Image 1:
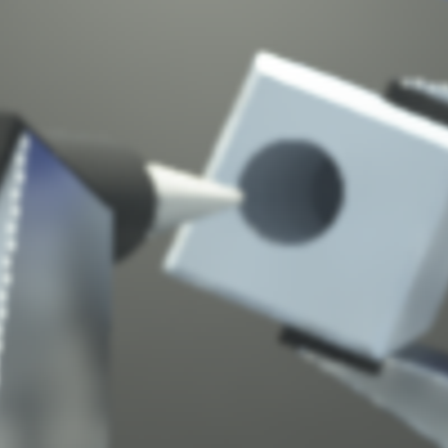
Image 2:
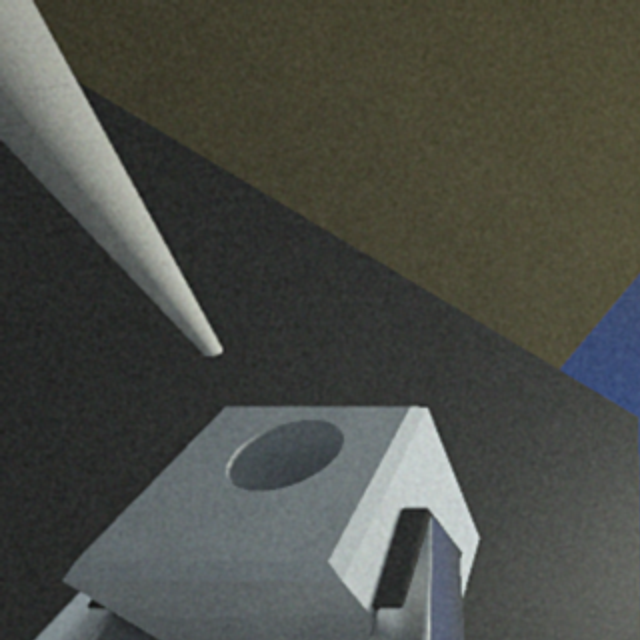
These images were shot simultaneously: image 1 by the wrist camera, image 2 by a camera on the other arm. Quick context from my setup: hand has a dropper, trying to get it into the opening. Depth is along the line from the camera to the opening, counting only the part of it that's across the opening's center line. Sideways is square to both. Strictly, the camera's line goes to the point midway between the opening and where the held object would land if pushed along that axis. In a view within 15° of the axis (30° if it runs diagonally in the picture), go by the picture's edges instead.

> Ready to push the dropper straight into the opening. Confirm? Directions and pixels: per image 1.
Yes. It's lined up and straight, so guide it straight in.
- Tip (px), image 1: (234, 199)
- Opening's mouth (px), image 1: (290, 192)
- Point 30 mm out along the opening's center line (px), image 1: (210, 192)
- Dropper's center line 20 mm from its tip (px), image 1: (168, 201)
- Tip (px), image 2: (213, 352)
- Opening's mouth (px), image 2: (287, 452)
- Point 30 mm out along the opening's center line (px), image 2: (144, 256)
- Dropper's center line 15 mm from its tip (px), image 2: (125, 232)
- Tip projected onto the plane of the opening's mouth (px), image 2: (282, 446)
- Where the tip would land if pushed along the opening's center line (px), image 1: (276, 198)

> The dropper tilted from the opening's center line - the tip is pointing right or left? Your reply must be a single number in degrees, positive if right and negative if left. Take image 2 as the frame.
0.1
